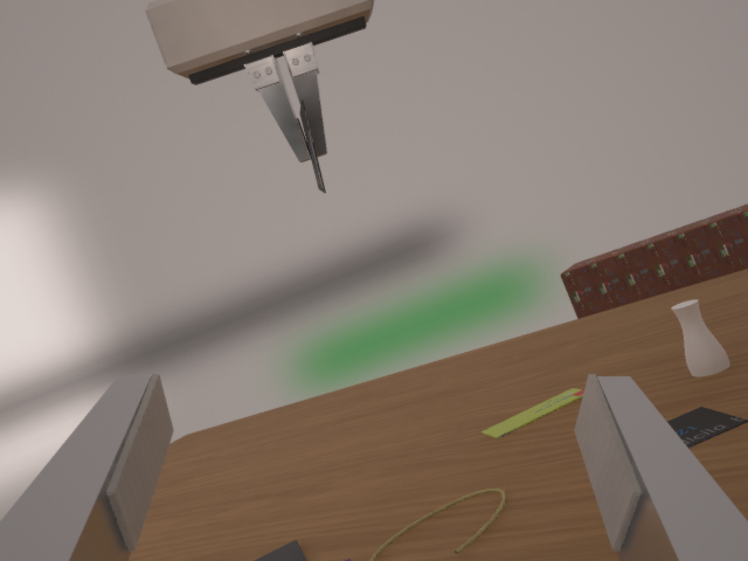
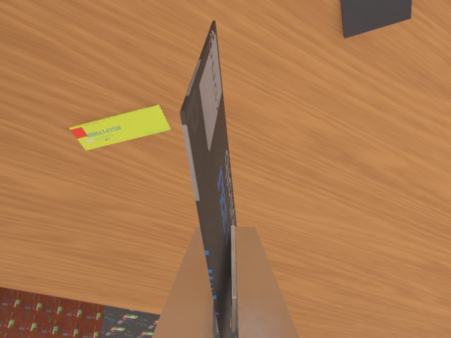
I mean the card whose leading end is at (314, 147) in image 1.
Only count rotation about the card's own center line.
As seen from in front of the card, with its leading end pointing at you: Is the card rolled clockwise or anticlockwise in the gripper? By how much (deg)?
clockwise, 5 degrees
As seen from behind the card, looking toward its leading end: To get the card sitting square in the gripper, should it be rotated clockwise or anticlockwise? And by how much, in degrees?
clockwise, 5 degrees
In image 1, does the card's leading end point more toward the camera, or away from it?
toward
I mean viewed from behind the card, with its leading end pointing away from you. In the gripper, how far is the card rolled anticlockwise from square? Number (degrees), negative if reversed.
5
